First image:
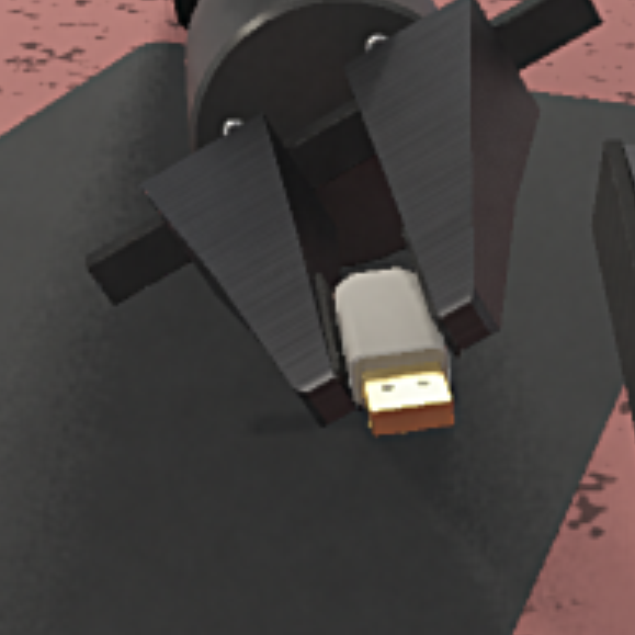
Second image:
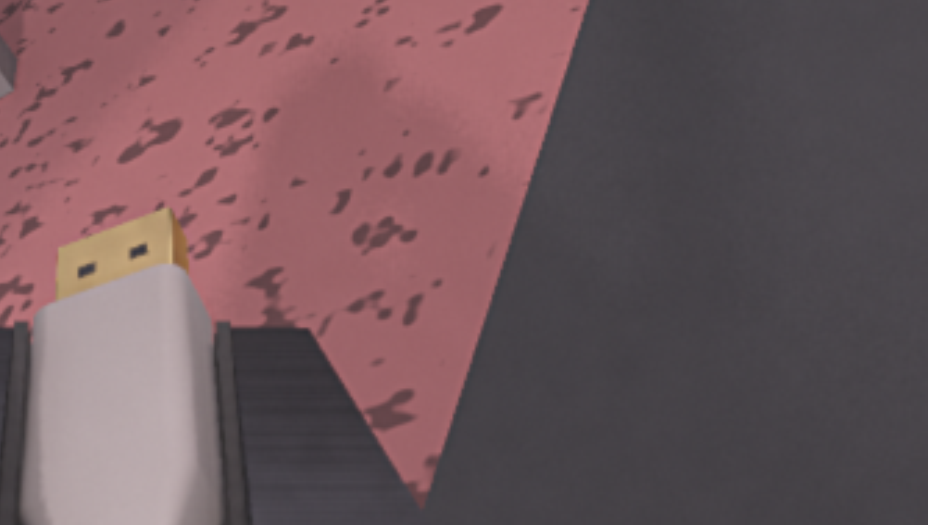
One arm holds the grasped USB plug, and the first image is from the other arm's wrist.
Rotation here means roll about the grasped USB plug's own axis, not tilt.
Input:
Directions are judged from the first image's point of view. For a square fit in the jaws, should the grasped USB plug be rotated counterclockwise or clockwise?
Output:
Counterclockwise
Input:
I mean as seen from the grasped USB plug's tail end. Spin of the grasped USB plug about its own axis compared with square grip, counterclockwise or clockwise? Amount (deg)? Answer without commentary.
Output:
Counterclockwise, 24.1°
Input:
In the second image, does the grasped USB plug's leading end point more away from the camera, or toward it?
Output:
Away
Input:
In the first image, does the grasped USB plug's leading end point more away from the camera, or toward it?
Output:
Toward
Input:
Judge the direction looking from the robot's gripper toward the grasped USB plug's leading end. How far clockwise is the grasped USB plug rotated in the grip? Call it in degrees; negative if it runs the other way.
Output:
-24.1
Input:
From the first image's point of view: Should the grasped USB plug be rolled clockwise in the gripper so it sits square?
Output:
No
